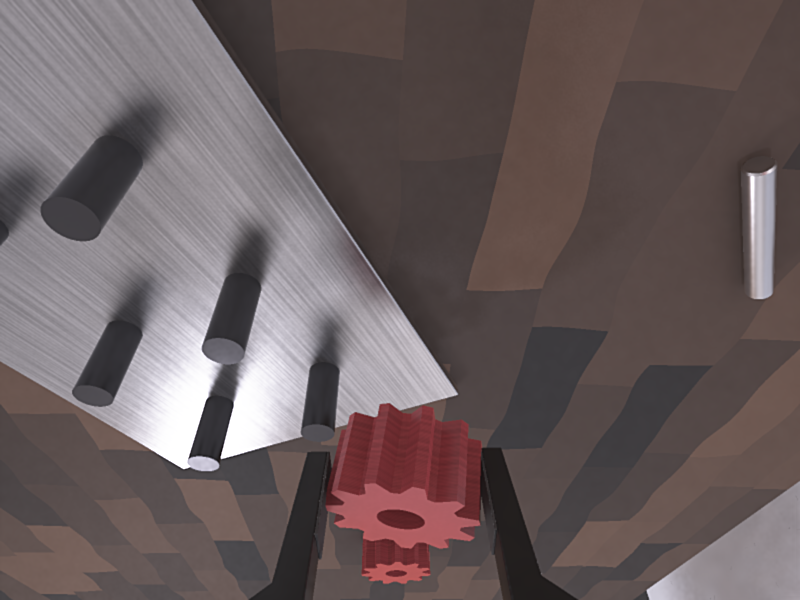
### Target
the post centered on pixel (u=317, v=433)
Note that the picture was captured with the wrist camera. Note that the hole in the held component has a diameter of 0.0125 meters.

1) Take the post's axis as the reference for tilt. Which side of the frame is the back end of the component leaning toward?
Left
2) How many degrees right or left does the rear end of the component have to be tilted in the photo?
8.5° right.
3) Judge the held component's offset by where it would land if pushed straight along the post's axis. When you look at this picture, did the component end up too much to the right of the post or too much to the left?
right
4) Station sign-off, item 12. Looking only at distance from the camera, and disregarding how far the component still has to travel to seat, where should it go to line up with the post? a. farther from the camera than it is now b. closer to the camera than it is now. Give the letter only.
a
